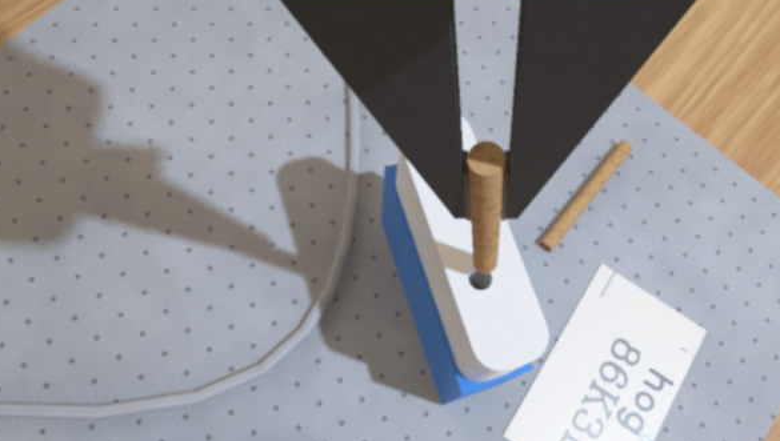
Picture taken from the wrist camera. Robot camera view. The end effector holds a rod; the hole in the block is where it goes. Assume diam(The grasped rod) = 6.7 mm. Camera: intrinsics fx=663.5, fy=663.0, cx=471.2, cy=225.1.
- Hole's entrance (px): [480, 278]
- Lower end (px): [485, 261]
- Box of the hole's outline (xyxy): [468, 266, 492, 290]
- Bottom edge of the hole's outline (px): [480, 290]
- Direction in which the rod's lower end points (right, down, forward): [0.02, 0.33, 0.94]
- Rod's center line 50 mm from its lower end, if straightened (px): [527, 196]
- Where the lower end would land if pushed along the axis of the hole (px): [480, 269]
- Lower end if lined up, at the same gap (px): [485, 271]
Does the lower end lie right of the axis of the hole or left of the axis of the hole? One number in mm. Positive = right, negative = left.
0
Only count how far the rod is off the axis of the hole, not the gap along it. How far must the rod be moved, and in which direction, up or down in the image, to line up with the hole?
3 mm down
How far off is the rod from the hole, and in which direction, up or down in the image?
3 mm up
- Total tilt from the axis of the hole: 10°
